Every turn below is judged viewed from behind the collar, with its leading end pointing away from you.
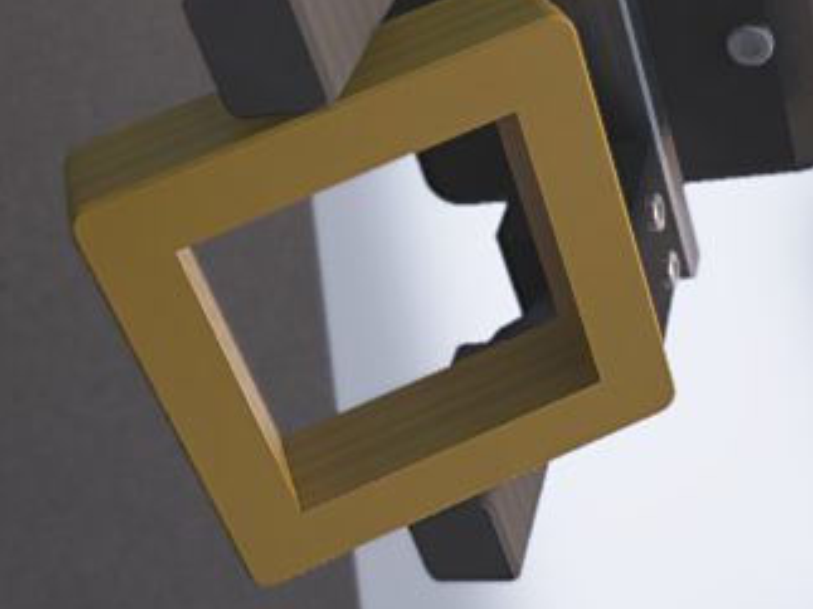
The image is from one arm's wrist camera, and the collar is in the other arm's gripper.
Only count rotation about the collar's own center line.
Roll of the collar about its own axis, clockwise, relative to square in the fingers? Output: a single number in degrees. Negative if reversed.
0
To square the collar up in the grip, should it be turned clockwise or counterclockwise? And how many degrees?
0°
